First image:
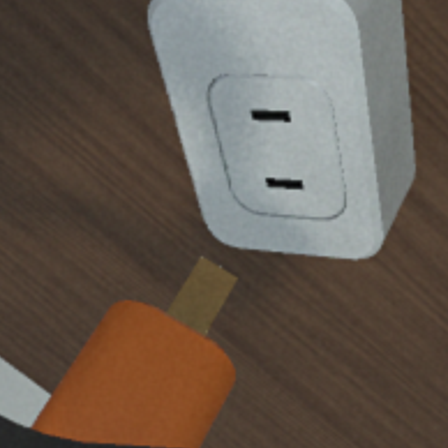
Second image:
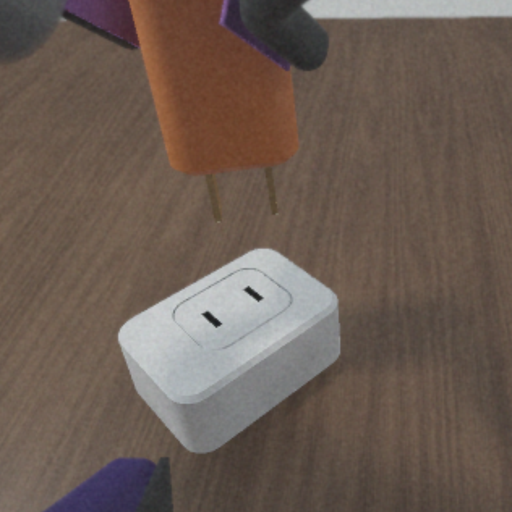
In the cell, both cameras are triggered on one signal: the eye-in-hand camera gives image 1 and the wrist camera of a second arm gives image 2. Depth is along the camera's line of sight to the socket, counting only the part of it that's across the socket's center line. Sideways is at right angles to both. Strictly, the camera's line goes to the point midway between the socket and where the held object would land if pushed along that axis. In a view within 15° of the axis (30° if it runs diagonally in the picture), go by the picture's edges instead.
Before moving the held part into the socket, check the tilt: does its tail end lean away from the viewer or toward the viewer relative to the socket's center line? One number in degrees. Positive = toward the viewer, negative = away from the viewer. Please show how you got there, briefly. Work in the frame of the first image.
Tip at (206, 293)
20 mm back along its center line: (151, 384)
If it were straight, that would be at (150, 385)
The difference has a component of 1.1 px toward the viewer
At about 3.8 px/mm, that's 1.1 / 3.8 = 0.3 mm
Its tail end leans asin(0.3 / 20) = 1° that way, so its tip points away from the viewer
So: 1
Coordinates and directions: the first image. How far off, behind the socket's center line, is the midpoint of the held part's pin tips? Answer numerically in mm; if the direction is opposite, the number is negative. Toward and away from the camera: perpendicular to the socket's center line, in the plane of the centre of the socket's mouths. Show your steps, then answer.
The first image: tip at (206, 293), socket at (277, 150)
The second image: tip at (246, 211), socket at (233, 306)
Let g be the gap along the axis, d the offset away from the first image's camera, and s the offset to the right in the first image
s ≈ 1.9 mm
In the first image it looks 23.3 mm out along the axis: 0.67 g + 0.74 d - 0.01 s = 23.3
In the second image it looks 7.1 mm across the axis (right is positive): 0.99 d + 0.15 s = 7.1
Solving: g = 27.2 mm, d = 6.9 mm
So: 6.9
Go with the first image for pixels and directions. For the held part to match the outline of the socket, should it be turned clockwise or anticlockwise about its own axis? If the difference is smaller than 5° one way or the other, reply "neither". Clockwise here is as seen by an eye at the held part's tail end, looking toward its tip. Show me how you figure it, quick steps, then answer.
Across its tip, its midline runs from (188, 282) to (223, 303)
Matched to the socket, that would run from (188, 291) to (224, 295)
So it's rolled about 34° clockwise
So: anticlockwise
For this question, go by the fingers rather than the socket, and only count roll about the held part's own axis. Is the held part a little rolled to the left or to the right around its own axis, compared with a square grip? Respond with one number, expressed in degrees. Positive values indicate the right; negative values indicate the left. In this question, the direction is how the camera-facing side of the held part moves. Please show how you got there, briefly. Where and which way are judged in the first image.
Across its tip, its midline runs from (188, 282) to (223, 303)
Square in the fingers, that would run from (193, 278) to (218, 307)
So it's rolled about 30° to the left
So: -30
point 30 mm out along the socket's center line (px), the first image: (203, 273)
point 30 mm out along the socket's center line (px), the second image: (214, 209)
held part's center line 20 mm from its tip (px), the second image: (233, 135)
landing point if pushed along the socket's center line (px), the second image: (260, 298)
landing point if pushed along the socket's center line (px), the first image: (270, 184)
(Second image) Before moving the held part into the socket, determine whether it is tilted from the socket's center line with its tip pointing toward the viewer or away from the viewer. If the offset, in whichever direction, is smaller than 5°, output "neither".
neither
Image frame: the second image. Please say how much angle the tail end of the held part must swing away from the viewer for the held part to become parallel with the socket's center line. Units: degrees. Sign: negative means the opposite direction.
0
